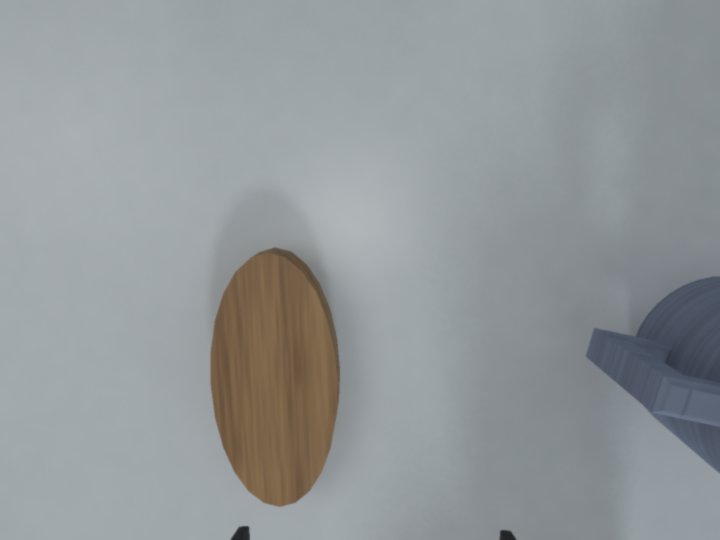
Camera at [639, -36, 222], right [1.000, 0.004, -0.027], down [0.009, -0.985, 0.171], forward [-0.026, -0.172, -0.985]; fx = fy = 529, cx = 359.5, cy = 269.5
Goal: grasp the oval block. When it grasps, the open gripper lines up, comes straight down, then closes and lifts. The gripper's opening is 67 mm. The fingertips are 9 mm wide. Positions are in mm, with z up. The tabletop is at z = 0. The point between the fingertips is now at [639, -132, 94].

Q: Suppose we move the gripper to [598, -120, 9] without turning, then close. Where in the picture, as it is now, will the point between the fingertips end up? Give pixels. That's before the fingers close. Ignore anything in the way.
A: [277, 378]

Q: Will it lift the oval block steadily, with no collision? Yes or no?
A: Yes

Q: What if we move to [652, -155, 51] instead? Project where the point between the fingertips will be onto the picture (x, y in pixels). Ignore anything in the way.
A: [410, 517]
